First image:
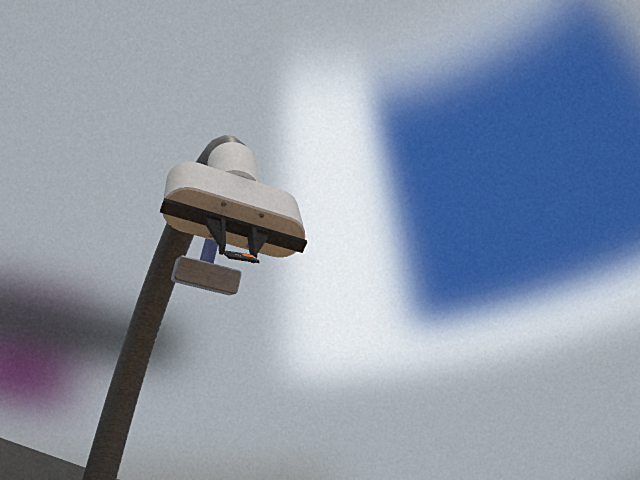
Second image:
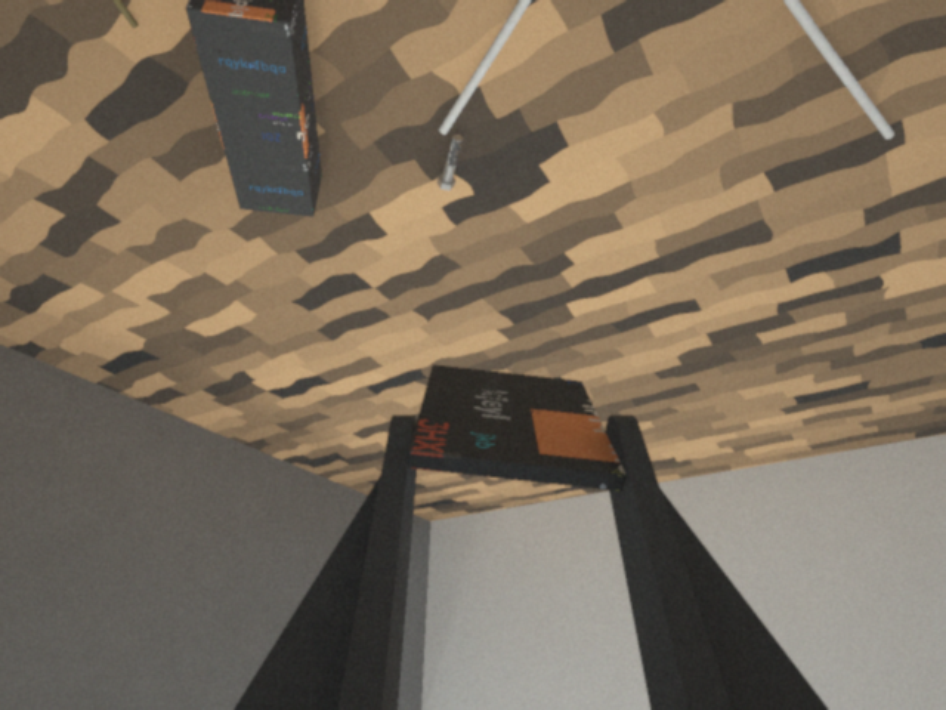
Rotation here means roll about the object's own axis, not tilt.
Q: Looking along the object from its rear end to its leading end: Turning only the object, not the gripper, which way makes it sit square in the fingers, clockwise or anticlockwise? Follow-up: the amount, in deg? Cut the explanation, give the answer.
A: 6° anticlockwise
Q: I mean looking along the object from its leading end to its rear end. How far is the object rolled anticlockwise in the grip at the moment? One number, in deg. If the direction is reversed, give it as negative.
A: 6
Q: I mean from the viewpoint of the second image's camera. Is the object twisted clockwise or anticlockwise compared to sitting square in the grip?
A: clockwise
